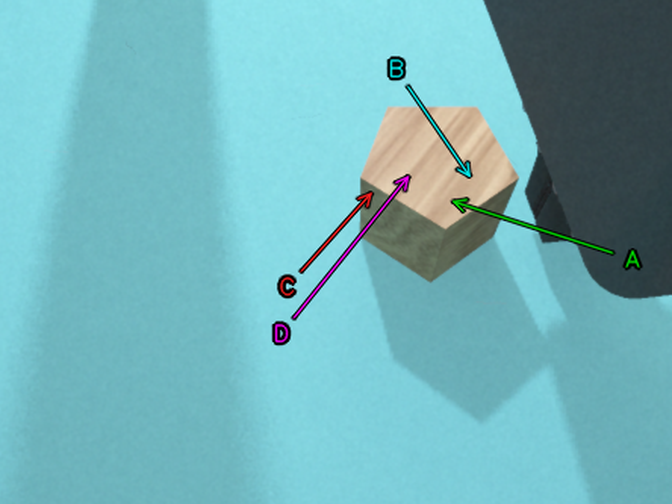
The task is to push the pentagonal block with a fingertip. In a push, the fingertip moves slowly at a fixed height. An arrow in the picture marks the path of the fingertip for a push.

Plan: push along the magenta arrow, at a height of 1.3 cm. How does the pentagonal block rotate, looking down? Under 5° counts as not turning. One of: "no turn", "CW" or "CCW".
CW
